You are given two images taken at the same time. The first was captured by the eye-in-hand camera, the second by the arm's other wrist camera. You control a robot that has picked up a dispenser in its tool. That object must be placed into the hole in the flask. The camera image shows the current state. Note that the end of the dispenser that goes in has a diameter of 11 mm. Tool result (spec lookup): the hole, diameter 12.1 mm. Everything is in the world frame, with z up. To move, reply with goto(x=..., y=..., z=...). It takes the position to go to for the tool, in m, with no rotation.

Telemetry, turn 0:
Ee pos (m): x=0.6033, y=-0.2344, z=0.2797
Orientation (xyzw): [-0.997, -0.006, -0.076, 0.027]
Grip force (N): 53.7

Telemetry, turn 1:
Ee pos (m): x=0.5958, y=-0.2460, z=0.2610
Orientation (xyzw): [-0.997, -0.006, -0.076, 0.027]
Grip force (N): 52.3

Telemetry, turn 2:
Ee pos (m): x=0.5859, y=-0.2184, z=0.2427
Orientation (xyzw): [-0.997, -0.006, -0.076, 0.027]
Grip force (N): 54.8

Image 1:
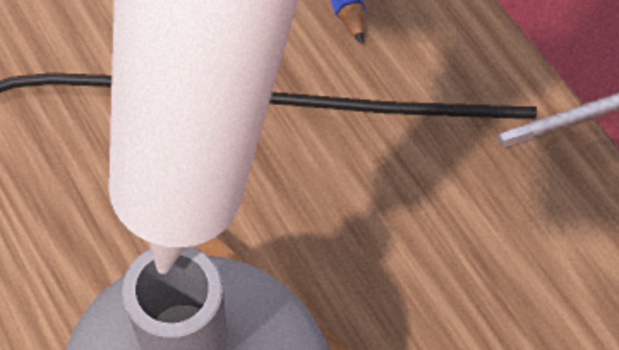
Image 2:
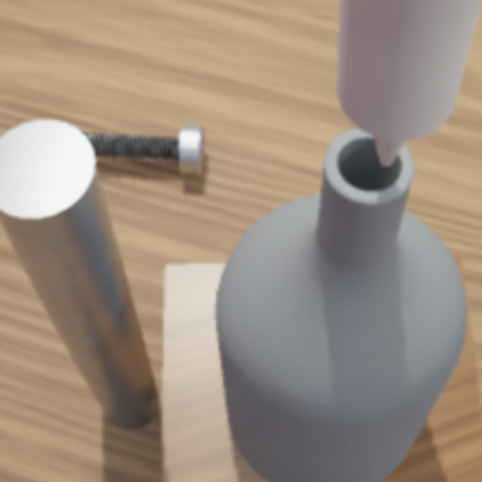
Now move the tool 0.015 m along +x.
goto(x=0.6009, y=-0.2184, z=0.2427)
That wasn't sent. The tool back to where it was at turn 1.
goto(x=0.5958, y=-0.2460, z=0.2610)
